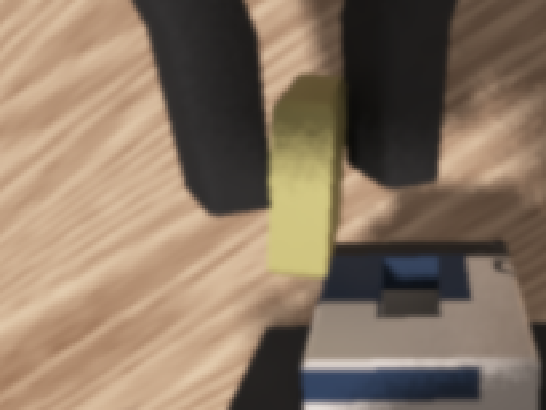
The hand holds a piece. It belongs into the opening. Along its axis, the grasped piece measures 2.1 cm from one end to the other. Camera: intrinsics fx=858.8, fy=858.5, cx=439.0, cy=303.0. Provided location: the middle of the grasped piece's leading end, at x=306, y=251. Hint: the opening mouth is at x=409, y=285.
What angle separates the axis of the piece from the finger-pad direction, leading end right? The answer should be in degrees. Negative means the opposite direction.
-6
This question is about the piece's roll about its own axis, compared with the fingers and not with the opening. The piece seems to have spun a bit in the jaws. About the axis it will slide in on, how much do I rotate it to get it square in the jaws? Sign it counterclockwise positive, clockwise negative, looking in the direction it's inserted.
27°
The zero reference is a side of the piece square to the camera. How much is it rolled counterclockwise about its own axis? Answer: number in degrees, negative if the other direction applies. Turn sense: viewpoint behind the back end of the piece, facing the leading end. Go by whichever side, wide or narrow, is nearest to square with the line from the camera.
-6
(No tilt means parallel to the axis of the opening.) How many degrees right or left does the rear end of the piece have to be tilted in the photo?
6° left.
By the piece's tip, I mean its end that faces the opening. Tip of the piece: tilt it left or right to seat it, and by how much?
Right by 6°
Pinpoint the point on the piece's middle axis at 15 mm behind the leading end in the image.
x=311, y=137
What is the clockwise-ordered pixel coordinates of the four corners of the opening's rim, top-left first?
x=381, y=258, x=437, y=257, x=441, y=316, x=375, y=317
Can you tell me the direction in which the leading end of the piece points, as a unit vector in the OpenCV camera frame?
[-0.10, 0.90, 0.42]
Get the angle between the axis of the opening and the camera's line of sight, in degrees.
66
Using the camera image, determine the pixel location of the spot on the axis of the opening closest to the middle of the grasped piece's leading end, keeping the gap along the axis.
x=408, y=248
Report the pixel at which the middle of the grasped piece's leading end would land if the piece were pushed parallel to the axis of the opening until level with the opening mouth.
x=309, y=287
